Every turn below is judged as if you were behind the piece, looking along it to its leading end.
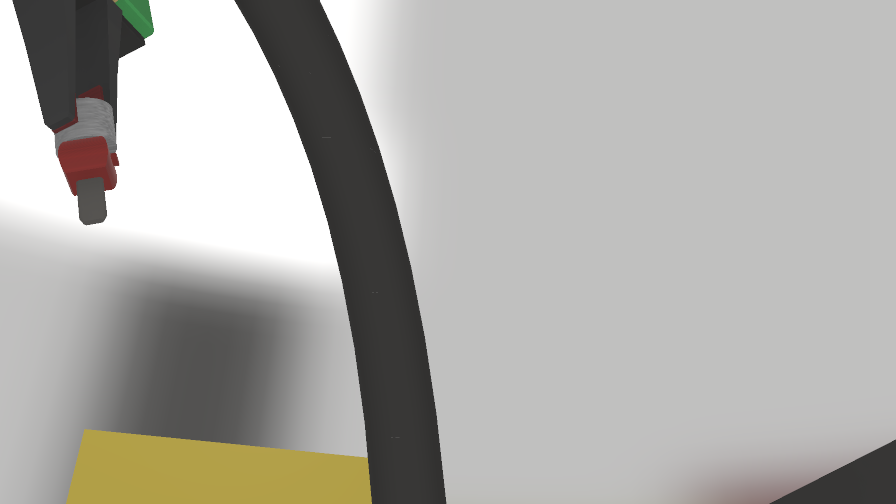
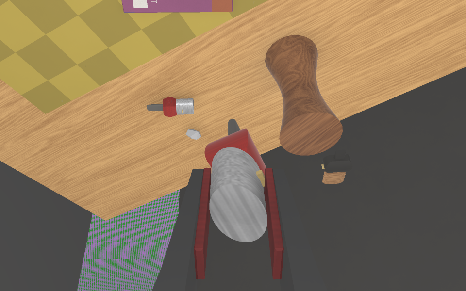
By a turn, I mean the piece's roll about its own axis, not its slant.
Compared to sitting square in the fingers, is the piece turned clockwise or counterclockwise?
Counterclockwise

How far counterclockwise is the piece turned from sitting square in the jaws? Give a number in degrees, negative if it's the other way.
24.8
